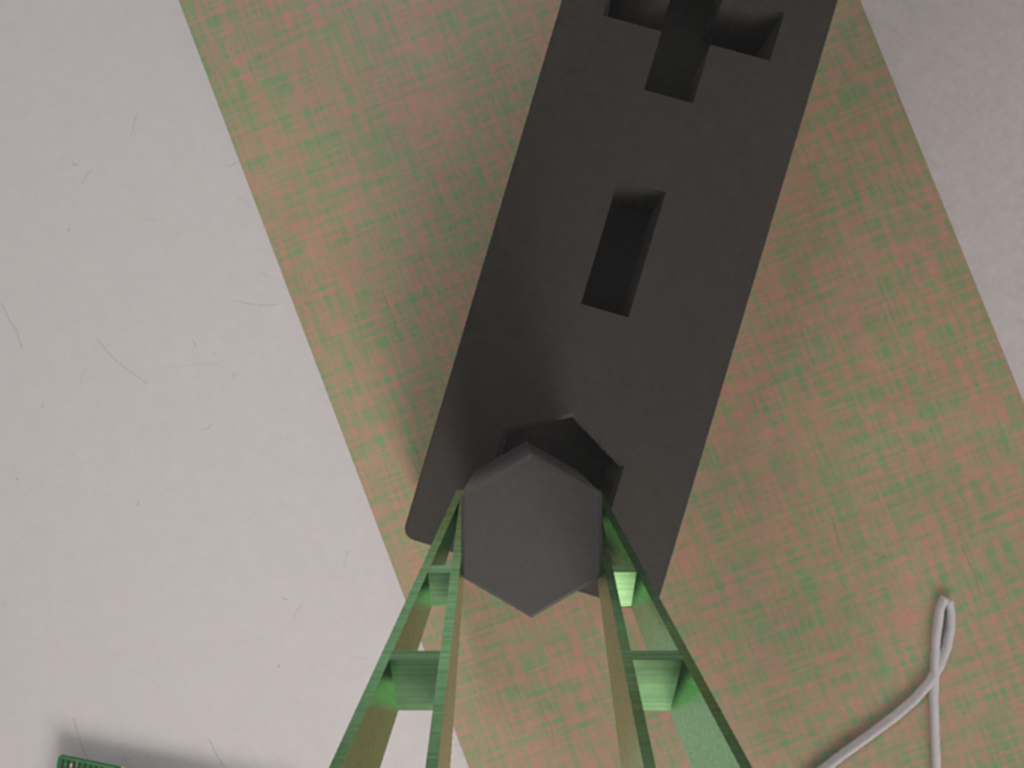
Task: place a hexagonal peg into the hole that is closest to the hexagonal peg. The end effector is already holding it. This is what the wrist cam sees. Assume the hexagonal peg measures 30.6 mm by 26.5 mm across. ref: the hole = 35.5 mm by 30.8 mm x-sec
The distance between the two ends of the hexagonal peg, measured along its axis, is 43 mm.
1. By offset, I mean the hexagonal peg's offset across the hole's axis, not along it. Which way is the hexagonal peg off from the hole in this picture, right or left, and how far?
Left, 7.0 mm

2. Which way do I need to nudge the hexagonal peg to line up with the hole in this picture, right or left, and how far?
Right, 7.0 mm

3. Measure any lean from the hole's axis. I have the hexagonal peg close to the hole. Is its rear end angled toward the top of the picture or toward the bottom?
Top

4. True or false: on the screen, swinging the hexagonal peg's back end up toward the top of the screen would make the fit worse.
True

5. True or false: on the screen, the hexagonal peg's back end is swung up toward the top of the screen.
True

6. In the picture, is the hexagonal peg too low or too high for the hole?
It's too low in the picture.

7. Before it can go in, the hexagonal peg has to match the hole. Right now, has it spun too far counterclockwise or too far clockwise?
counterclockwise

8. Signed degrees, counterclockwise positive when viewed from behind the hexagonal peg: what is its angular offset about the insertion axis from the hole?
+16.7

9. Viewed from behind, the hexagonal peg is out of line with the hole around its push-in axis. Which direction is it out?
Counterclockwise

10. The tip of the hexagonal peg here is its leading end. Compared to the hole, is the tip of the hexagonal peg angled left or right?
Left.

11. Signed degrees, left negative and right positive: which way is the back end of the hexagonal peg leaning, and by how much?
+2.2°

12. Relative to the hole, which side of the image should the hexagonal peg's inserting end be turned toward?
Right
